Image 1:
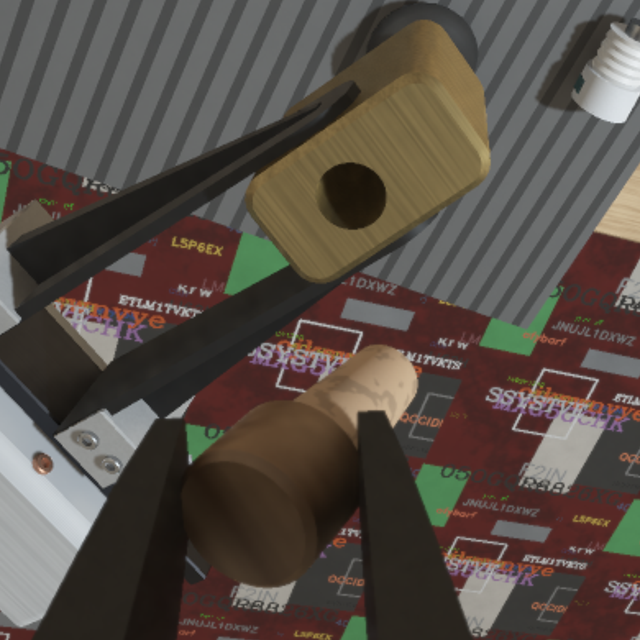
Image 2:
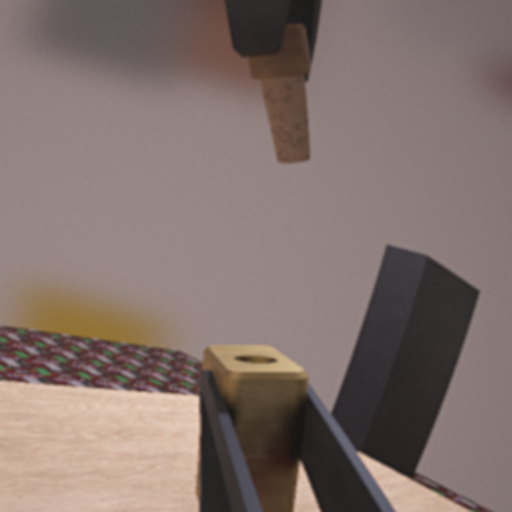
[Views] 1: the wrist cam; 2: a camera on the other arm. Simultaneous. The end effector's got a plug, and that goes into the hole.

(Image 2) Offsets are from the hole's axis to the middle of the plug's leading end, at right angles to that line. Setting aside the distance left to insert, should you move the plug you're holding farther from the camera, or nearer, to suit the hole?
Nearer
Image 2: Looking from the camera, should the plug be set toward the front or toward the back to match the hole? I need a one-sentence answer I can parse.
It should be set toward the front.
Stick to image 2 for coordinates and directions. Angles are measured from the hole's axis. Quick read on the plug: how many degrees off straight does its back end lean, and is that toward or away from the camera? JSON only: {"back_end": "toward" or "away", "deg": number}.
{"back_end": "toward", "deg": 19.1}
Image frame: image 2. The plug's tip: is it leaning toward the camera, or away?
away
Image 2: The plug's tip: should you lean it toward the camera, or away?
toward
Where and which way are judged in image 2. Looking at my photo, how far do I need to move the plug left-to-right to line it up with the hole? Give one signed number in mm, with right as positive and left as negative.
-9.7 mm
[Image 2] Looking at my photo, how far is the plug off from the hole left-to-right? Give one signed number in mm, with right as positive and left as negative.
+9.7 mm
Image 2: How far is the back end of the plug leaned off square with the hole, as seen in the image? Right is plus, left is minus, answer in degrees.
-7.8°
